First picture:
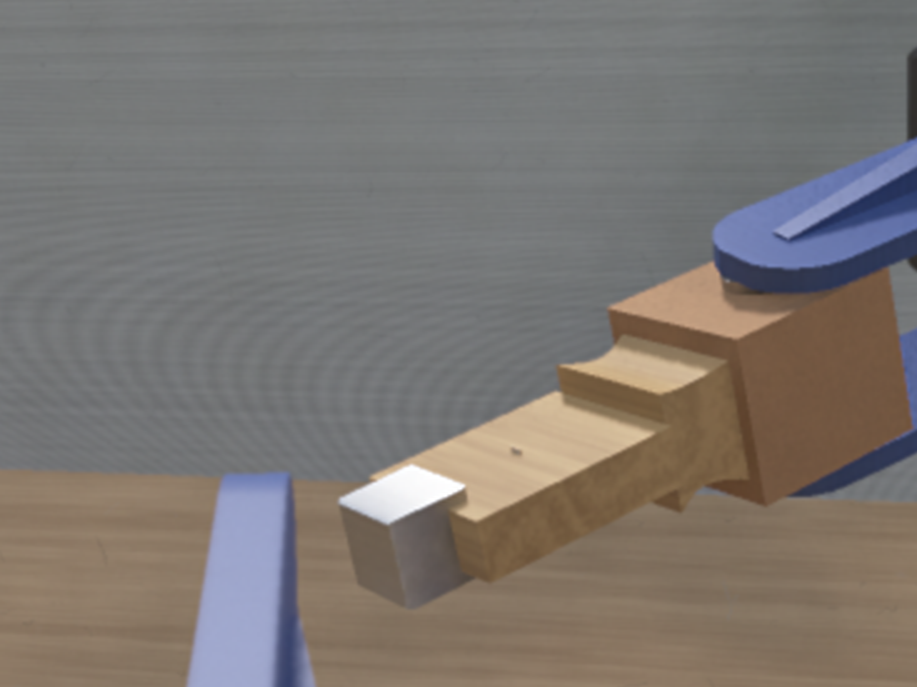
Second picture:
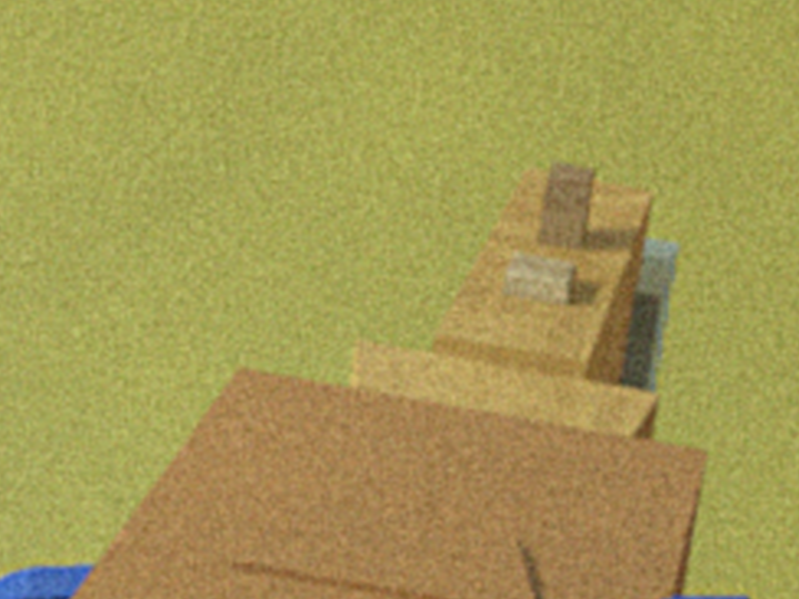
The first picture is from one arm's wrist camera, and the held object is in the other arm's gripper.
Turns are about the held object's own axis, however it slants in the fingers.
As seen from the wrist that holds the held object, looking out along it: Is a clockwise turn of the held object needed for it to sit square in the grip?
No
